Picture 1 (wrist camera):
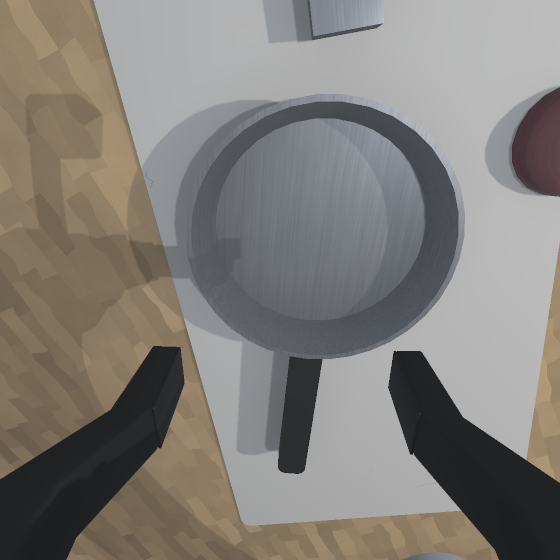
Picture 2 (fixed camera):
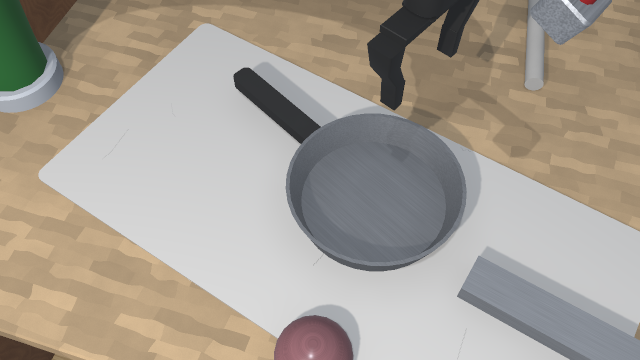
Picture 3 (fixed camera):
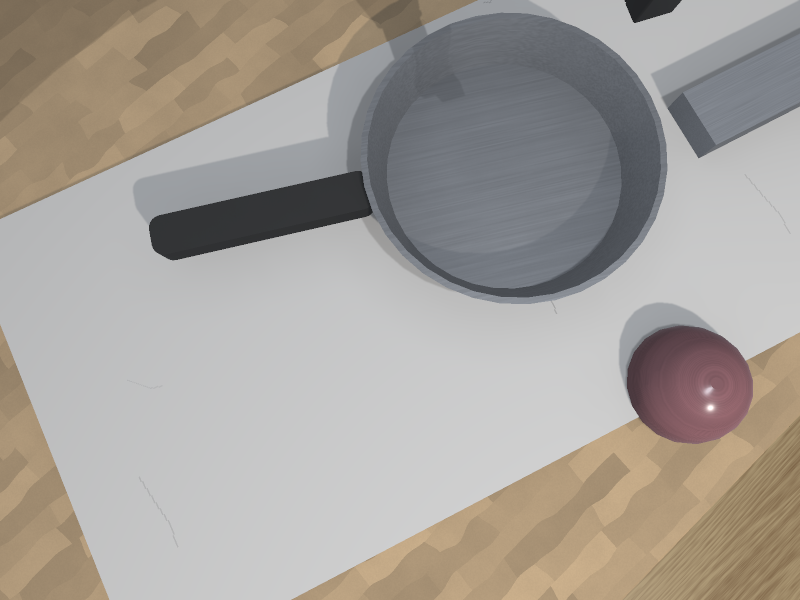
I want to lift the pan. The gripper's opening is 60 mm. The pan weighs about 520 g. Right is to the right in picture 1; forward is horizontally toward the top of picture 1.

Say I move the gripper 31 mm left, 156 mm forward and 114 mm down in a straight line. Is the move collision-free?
Yes
